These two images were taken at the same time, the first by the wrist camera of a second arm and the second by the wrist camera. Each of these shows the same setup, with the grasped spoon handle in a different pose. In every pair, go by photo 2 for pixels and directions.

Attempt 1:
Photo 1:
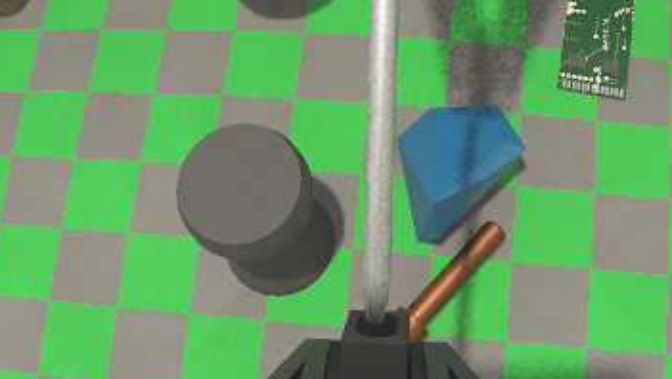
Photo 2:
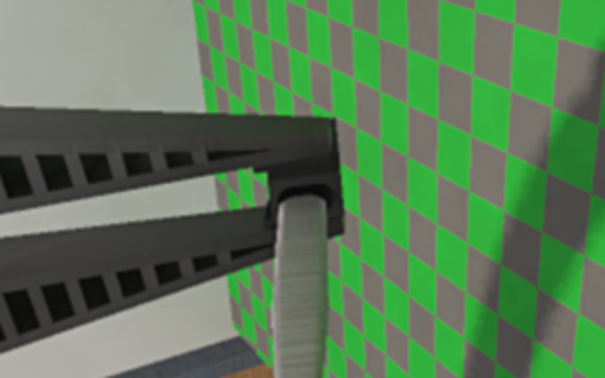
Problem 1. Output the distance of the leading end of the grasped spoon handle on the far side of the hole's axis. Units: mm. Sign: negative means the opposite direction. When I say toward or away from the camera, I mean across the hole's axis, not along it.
0.0
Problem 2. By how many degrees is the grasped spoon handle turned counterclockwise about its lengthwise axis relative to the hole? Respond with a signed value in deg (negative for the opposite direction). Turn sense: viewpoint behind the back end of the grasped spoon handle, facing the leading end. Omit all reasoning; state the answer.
0
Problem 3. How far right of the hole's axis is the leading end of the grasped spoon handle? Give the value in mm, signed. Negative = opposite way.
-0.8
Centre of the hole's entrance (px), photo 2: (306, 199)
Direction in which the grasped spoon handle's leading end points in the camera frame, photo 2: [0.00, -0.54, 0.84]

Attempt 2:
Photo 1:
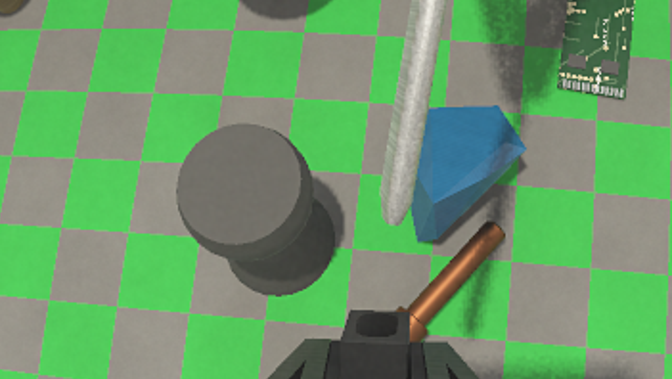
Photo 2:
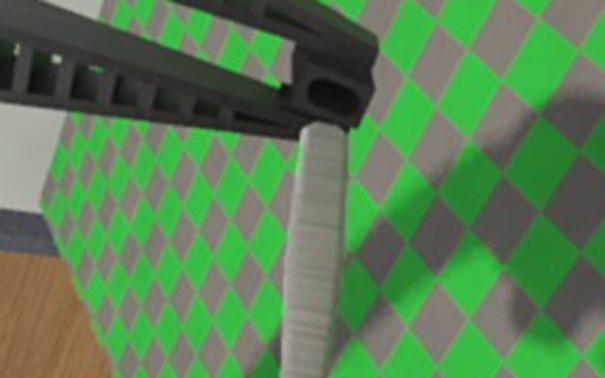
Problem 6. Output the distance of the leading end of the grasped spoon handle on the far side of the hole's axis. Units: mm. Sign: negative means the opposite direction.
0.8
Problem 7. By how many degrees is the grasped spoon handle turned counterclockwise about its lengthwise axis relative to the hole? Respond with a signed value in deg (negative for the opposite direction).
11
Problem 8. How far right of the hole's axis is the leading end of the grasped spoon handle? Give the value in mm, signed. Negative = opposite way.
-2.4
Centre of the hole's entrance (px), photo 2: (333, 97)
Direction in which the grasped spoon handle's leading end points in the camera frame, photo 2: [0.05, -0.66, 0.75]

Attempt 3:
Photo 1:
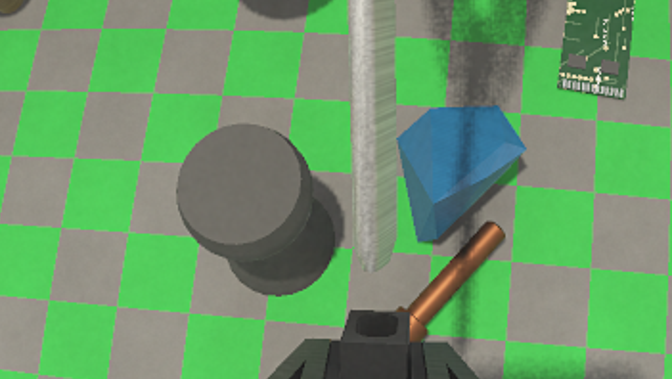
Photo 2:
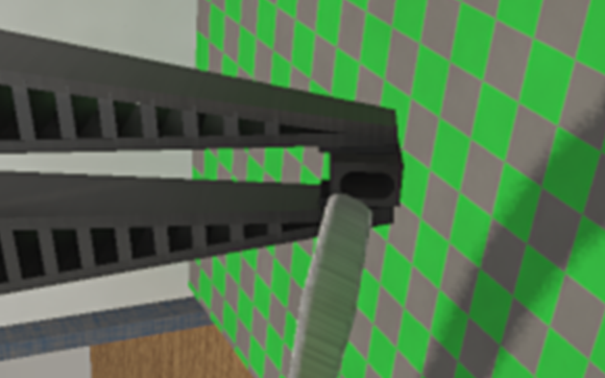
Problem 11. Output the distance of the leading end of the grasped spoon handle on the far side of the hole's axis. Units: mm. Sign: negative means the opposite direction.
-0.8
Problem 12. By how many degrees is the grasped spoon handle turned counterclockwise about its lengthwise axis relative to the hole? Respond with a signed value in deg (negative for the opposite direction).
-21
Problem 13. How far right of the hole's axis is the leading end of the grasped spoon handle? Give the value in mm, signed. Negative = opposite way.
-3.9
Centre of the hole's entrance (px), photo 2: (366, 185)
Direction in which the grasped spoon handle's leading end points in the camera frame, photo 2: [0.12, -0.52, 0.84]

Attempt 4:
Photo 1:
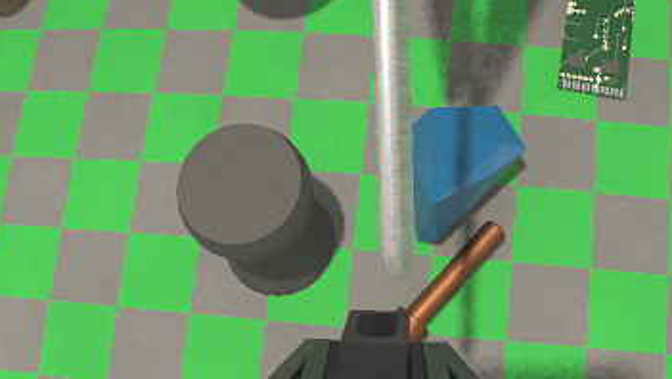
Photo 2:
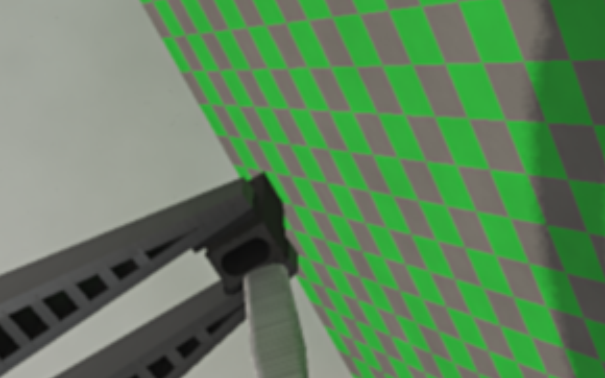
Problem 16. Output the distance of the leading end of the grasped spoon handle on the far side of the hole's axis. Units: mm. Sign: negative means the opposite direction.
0.7
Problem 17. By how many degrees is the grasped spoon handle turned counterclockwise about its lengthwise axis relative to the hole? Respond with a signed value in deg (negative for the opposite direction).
-14
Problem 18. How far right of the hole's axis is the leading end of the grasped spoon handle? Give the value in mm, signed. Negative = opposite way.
4.6
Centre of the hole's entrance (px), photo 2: (245, 257)
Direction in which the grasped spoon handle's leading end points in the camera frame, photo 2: [-0.09, -0.40, 0.91]
